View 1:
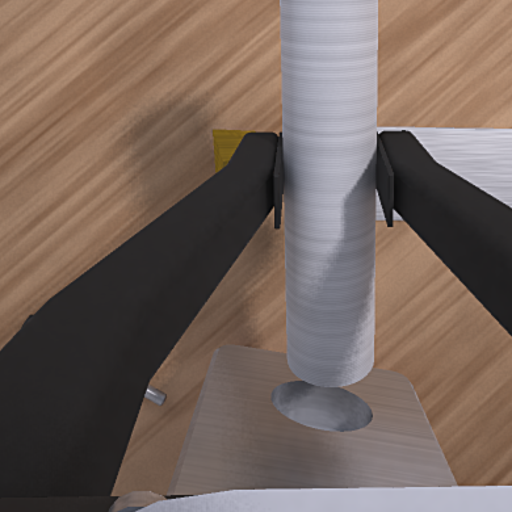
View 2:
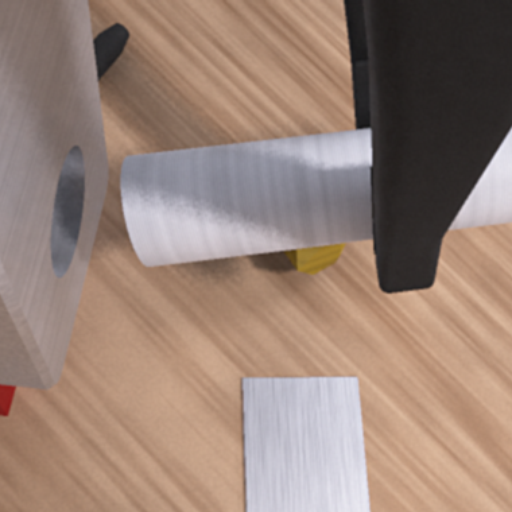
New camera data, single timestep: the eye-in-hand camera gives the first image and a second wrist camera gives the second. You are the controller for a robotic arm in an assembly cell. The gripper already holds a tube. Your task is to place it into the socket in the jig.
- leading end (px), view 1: (330, 356)
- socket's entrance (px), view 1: (321, 404)
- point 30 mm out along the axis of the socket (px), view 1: (340, 287)
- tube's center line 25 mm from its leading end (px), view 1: (330, 267)
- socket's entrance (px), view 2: (69, 212)
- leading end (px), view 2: (139, 212)
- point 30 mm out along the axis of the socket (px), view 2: (219, 239)
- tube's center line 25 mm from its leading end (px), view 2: (263, 197)
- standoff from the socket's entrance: 14 mm
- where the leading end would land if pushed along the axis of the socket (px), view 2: (66, 198)
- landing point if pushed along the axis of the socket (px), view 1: (321, 412)

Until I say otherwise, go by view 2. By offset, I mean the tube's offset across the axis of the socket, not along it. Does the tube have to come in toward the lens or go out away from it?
out

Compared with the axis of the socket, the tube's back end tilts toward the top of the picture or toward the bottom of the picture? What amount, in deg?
17° up

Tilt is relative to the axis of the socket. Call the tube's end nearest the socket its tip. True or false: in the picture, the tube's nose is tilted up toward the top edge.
False

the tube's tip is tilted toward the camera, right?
no

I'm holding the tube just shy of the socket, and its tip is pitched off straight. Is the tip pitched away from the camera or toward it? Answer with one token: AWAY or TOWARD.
AWAY

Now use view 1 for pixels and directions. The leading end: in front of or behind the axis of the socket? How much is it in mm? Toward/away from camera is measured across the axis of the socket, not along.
5 mm in front

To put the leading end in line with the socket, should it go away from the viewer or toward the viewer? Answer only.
away

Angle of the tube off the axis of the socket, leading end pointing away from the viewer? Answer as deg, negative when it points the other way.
17
